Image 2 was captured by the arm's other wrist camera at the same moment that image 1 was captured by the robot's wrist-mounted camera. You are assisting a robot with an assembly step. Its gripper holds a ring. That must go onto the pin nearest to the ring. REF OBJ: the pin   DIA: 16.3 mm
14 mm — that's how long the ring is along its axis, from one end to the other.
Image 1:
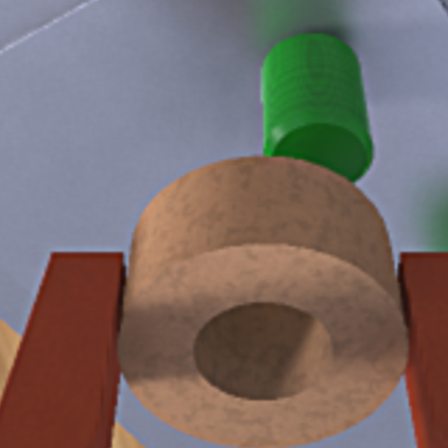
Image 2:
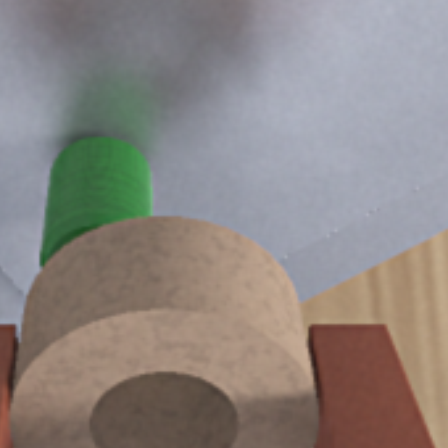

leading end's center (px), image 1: (260, 256)
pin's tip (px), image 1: (319, 159)
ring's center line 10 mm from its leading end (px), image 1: (262, 321)
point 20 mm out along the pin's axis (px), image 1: (329, 277)
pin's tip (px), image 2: (96, 265)
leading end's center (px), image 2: (161, 323)
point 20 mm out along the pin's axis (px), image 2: (91, 382)
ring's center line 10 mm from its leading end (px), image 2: (163, 391)
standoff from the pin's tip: 14.1 mm
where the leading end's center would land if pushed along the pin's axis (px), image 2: (158, 246)
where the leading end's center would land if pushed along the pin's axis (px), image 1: (259, 176)
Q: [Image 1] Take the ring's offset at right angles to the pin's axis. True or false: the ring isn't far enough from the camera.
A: False
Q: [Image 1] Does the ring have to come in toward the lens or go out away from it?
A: in
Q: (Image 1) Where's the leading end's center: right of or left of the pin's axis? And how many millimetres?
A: 8.9 mm left
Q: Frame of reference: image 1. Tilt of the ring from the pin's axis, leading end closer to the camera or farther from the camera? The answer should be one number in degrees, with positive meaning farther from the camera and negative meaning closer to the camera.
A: 3
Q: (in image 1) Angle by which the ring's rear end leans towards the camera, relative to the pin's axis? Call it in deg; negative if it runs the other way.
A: 3
